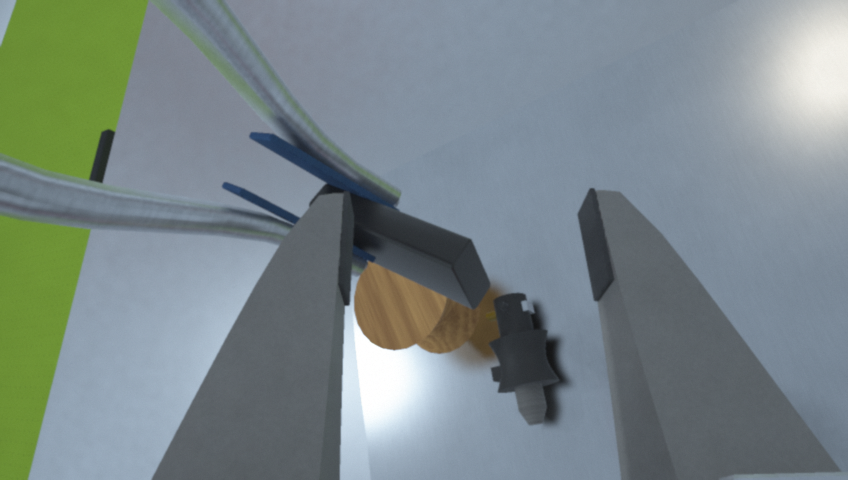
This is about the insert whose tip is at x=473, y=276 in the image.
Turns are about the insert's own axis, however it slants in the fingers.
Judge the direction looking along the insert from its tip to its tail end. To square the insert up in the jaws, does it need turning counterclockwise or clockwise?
Counterclockwise

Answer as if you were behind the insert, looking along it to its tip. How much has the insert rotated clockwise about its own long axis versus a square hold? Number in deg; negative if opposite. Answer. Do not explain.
-17

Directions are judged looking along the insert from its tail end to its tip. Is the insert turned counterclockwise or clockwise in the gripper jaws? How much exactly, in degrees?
17 degrees counterclockwise

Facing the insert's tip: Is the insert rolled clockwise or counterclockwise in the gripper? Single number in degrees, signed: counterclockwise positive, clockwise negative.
-17
